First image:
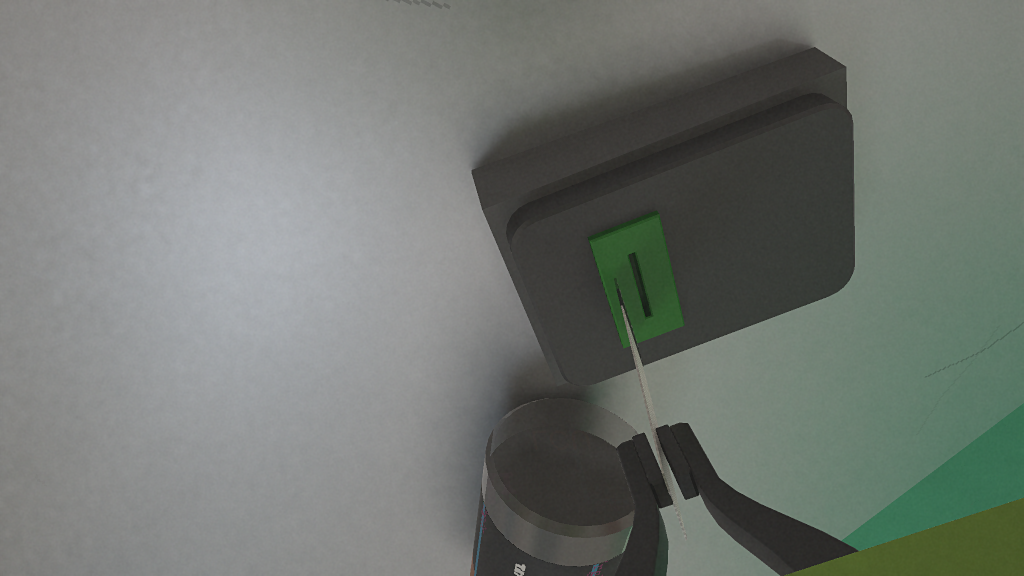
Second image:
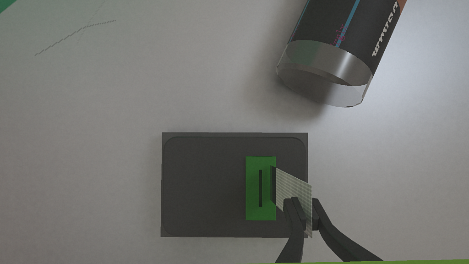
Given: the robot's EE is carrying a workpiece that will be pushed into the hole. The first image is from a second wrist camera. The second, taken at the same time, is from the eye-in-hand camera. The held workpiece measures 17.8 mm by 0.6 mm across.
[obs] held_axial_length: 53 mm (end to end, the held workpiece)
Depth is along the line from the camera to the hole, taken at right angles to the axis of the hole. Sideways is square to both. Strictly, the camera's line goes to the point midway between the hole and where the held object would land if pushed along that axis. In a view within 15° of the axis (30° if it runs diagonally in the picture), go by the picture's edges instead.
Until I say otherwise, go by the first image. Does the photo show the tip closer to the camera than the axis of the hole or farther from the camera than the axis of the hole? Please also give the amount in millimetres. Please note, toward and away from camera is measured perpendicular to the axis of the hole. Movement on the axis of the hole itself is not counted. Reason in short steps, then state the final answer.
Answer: Tip at x=625, y=309, hole at x=640, y=286
Gap along the axis ≈ 1.5 mm
Pushed straight in, it lands at x=623, y=305
Its miss has a component of 7.8 px farther from the camera
Scale that way ≈ 3.39 px/mm
Offset = 7.8 / 3.39 = 2.3 mm
Answer: farther, 2.3 mm

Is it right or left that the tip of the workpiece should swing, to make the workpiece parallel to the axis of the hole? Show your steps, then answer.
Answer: Tip at x=625, y=309
50 mm back along its center line: x=672, y=494
If it were straight, that would be at x=721, y=492
The difference has a component of 44.3 px left
At about 6.24 px/mm, that's 44.3 / 6.24 = 7.1 mm
Its back end leans asin(7.1 / 50) = 8° that way, so its tip points right
Answer: left

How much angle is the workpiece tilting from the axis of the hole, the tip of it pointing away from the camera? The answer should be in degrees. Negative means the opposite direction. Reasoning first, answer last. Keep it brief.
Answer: If it were straight, the workpiece would be seen about 42° from end-on
It's seen about 38° from end-on
Its back end leans 42 - 38 = 4° closer to the camera, so its tip points farther from the camera
Answer: 4

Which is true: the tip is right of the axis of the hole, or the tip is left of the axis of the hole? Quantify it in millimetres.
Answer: left, 5.4 mm

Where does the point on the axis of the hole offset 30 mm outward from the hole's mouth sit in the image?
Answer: x=694, y=378

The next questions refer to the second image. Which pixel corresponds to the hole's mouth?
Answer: x=260, y=188

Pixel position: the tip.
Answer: x=270, y=182

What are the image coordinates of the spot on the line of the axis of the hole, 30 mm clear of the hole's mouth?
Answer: x=266, y=199

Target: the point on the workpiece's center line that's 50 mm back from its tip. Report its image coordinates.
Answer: x=308, y=209

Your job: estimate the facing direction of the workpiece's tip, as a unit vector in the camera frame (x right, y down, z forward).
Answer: [-0.14, -0.02, 0.99]

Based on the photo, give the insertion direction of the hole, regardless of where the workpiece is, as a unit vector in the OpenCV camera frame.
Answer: [0.01, 0.04, 1.00]

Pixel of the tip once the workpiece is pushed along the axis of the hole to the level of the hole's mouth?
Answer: x=270, y=182

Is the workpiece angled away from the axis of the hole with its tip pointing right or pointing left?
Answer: left
